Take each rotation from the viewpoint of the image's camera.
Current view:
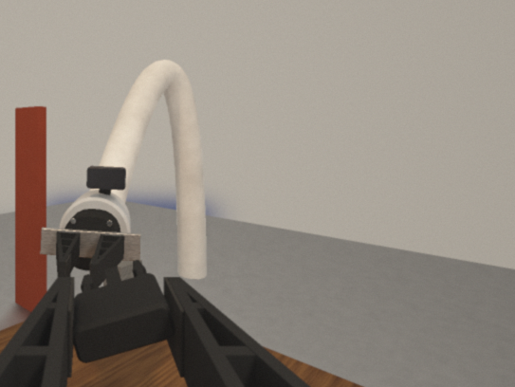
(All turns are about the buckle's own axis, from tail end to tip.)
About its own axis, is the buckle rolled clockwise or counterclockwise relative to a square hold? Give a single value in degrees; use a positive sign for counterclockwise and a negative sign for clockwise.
+16

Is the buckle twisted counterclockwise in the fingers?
yes

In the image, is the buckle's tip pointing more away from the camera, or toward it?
away
